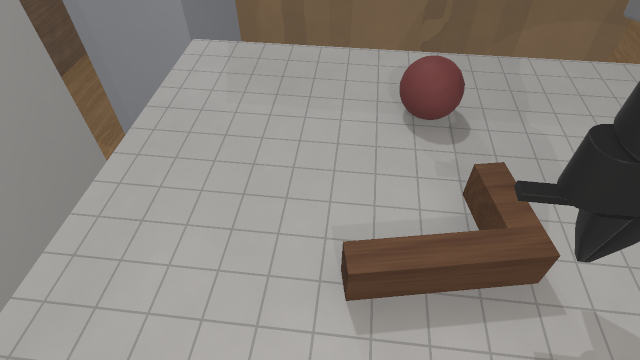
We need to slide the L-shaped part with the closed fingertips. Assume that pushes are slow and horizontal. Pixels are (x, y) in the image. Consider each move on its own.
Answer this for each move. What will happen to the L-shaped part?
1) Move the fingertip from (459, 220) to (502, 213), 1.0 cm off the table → It slides, and turns clockwise by about 15° (seen from above).
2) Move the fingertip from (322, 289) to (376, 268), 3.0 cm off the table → It slides along with almost no turn.
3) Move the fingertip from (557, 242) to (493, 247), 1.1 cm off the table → It slides along with almost no turn.
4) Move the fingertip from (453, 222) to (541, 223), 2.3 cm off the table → It slides, and turns clockwise by about 15° (seen from above).
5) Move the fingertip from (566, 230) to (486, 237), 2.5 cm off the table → It slides along with almost no turn.
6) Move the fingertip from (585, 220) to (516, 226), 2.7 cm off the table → It slides along with almost no turn.
